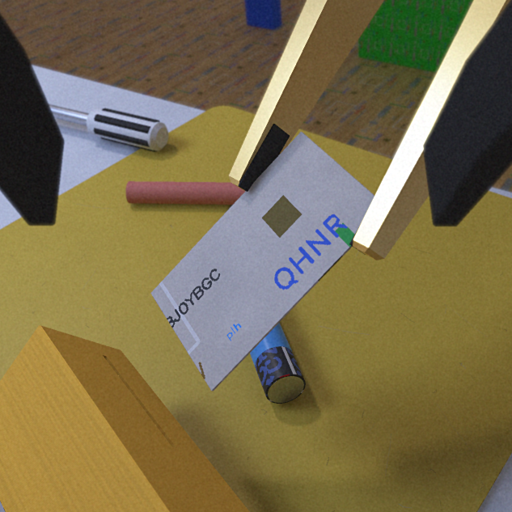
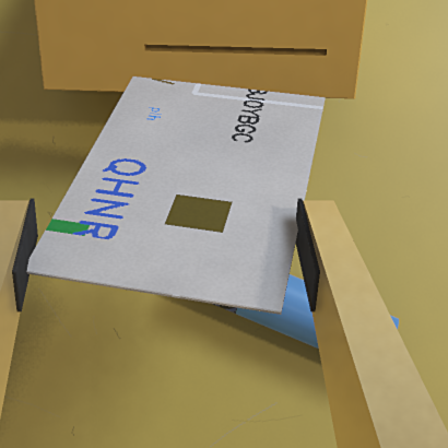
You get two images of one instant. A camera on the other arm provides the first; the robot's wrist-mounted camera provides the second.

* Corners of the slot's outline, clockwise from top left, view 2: [145, 44], [326, 49], [325, 55], [145, 50]
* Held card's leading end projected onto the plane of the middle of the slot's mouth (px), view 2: [231, 47]
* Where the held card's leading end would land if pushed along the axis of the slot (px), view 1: [136, 399]
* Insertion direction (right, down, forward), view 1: [-0.58, 0.81, 0.04]
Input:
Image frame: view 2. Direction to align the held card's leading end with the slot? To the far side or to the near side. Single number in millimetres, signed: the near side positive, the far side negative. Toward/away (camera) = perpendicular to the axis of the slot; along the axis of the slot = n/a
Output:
-1
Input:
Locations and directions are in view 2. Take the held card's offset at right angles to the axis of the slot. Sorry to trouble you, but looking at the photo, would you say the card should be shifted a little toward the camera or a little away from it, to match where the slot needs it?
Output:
away
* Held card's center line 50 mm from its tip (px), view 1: [272, 240]
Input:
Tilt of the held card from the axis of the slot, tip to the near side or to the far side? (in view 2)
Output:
Near side
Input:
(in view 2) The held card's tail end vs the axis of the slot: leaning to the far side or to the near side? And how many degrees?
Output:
Far side, 3°
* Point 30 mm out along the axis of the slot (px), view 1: [183, 332]
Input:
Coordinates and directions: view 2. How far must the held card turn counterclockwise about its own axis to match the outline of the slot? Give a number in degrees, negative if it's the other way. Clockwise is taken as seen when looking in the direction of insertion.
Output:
1
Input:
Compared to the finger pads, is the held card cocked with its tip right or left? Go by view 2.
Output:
Right
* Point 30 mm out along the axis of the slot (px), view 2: [230, 94]
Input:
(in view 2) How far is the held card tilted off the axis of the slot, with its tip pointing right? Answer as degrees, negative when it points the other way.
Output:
8
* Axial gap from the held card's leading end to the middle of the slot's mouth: 28 mm
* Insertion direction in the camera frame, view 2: [0.10, -0.58, 0.81]
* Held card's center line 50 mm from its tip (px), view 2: [187, 190]
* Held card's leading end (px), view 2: [227, 87]
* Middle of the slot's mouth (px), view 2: [234, 50]
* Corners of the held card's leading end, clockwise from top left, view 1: [151, 295], [153, 296], [211, 388], [209, 388]
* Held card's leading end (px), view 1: [179, 339]
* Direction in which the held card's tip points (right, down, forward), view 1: [-0.69, 0.72, 0.10]
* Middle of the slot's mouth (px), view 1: [136, 398]
